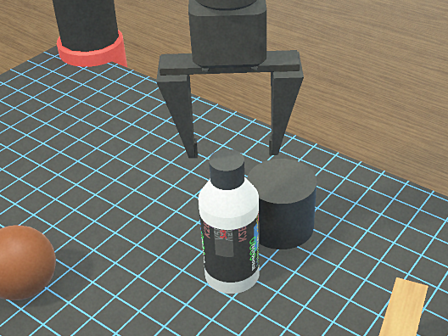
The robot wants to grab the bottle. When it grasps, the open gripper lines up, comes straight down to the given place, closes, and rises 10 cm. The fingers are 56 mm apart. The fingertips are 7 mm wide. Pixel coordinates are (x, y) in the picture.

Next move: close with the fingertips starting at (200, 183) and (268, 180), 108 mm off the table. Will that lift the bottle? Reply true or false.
true
